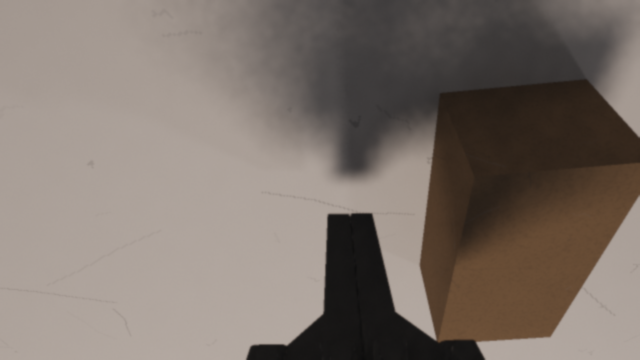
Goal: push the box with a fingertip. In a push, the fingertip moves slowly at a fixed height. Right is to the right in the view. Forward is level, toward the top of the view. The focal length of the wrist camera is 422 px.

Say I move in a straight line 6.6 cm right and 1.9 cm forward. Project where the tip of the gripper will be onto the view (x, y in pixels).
[601, 182]

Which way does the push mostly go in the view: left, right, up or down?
right

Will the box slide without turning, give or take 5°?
No
